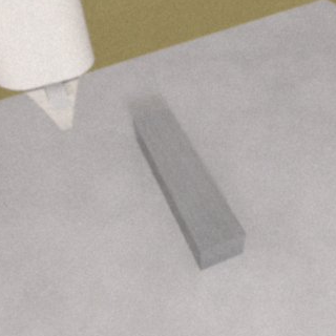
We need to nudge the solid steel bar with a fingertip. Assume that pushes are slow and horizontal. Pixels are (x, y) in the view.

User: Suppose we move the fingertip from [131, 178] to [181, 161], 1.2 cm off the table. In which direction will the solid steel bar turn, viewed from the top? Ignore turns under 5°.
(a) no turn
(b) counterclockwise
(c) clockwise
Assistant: c
